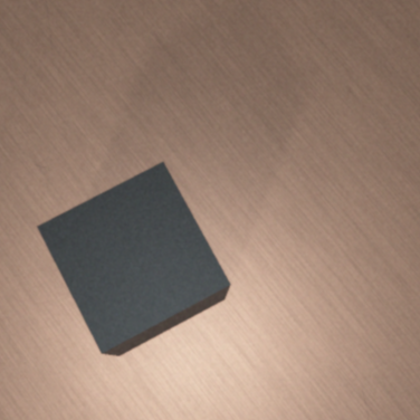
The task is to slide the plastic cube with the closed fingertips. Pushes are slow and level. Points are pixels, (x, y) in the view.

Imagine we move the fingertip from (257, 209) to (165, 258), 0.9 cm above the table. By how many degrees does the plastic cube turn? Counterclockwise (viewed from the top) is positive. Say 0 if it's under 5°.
0

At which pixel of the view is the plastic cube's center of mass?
(139, 266)

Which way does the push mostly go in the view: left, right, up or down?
left
